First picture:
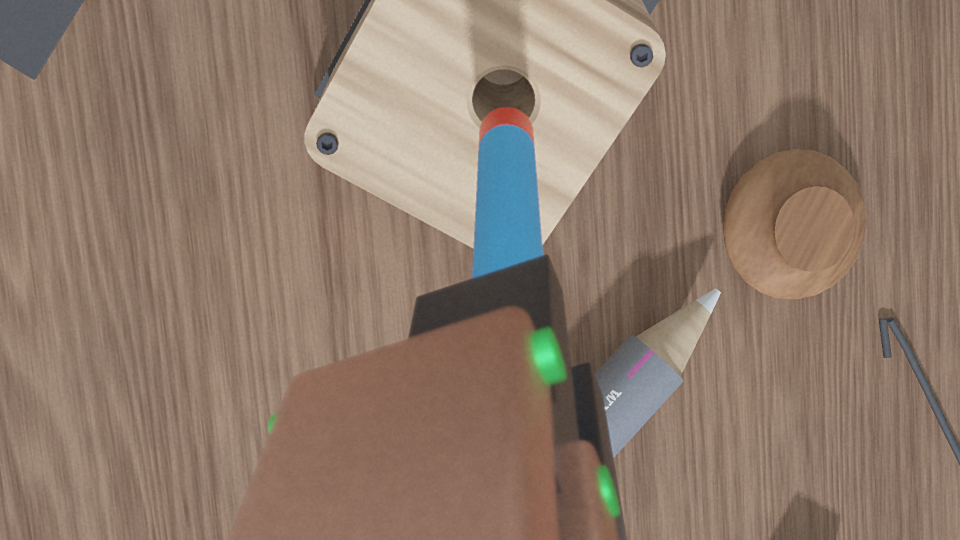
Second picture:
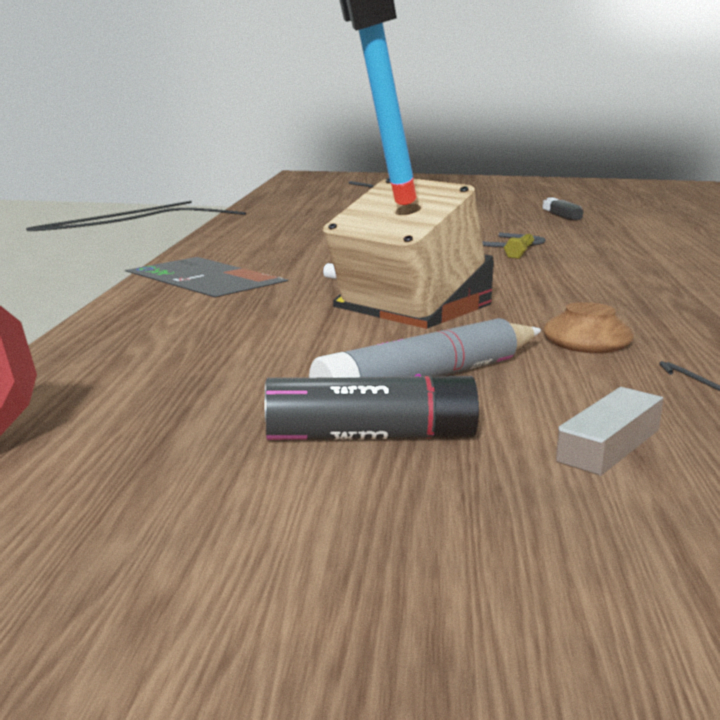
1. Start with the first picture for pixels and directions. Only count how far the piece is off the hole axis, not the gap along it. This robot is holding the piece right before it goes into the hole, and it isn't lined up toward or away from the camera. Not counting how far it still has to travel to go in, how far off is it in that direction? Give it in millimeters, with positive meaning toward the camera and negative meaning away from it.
-4 mm

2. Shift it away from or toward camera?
Toward
